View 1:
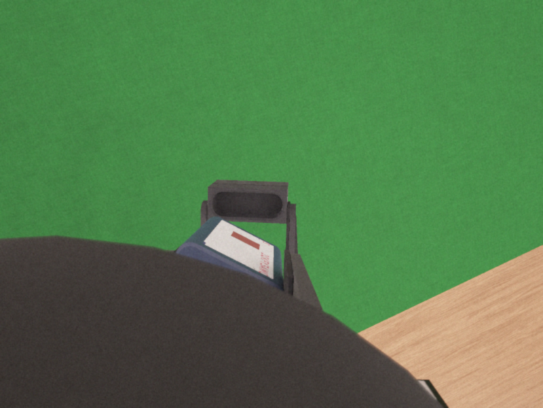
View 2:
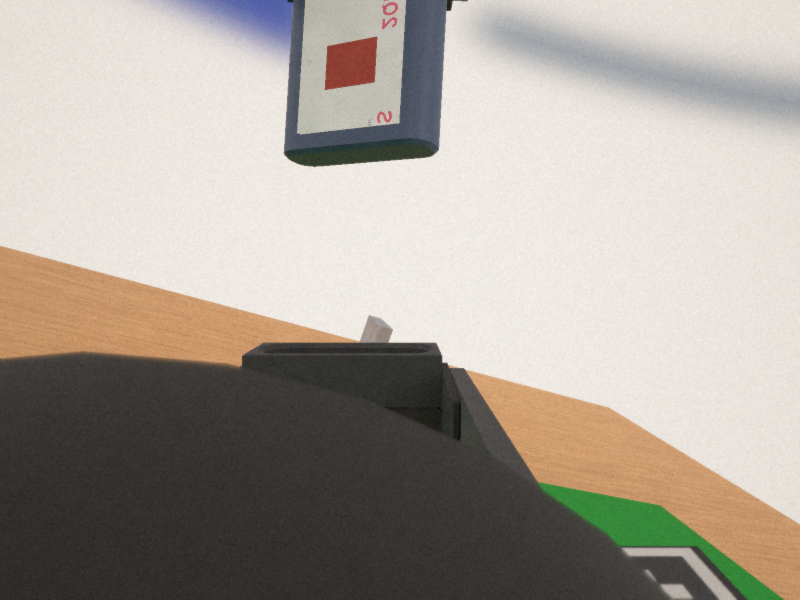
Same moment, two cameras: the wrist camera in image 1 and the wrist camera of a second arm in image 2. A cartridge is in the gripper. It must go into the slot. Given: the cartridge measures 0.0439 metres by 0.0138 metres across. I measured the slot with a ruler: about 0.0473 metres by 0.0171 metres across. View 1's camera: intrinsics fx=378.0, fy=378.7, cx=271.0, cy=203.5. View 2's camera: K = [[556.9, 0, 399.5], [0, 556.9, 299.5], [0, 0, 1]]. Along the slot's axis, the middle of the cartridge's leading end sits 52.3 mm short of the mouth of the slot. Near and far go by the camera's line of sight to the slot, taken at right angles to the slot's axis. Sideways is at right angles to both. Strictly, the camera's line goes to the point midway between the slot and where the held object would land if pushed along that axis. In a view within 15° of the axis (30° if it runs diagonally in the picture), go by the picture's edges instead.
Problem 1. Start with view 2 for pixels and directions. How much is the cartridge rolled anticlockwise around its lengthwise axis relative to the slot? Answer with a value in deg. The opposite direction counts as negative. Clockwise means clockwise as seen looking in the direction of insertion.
-26

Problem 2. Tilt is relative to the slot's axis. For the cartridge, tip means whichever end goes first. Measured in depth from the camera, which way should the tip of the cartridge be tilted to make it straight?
Away from the camera

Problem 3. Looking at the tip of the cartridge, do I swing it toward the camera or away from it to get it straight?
Away

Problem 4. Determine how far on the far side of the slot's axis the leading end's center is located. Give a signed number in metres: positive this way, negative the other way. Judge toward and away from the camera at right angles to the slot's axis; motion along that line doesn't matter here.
-0.0084

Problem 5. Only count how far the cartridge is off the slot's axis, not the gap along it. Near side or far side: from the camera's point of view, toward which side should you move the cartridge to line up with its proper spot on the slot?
Far side

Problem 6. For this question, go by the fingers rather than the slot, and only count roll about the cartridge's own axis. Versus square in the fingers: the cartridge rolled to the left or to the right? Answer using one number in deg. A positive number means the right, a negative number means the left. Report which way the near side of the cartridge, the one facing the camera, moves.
-26

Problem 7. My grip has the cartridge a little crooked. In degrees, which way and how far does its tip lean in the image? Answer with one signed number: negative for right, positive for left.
4°

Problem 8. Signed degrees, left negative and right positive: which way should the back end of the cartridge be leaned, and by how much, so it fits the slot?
-4°
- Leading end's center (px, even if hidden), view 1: (242, 242)
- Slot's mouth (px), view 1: (247, 205)
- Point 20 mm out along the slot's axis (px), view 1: (242, 212)
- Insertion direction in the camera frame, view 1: [0.06, -0.22, 0.97]
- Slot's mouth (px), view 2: (346, 347)
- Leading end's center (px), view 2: (358, 156)
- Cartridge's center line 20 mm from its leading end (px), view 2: (362, 82)
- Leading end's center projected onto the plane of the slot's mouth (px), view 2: (359, 352)
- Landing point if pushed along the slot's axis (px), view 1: (253, 217)

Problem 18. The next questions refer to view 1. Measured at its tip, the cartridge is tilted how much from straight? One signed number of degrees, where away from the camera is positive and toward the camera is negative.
+7°

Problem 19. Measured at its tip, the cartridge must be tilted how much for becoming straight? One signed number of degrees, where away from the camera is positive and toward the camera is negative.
-7°
